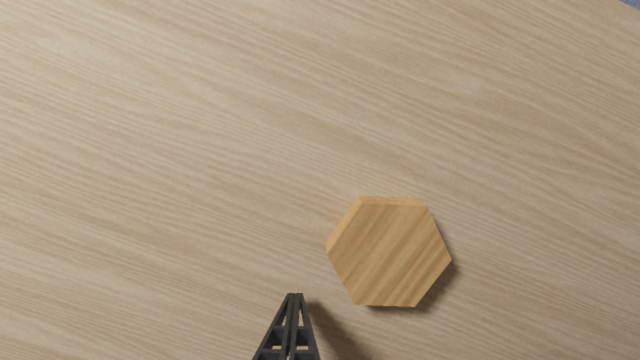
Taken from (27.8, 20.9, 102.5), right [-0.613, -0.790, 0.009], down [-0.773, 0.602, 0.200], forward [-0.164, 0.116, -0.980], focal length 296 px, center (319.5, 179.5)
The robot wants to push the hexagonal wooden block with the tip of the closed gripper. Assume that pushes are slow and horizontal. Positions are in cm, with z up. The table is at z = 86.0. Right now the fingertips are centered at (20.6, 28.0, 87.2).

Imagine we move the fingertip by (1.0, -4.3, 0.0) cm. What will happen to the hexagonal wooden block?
It slides, and turns clockwise by about 20° (seen from above).

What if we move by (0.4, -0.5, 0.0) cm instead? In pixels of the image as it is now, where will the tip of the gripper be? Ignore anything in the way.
(298, 288)

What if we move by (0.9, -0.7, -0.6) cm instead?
(295, 274)

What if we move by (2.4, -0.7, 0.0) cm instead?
(277, 260)

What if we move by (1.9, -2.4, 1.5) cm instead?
(305, 262)
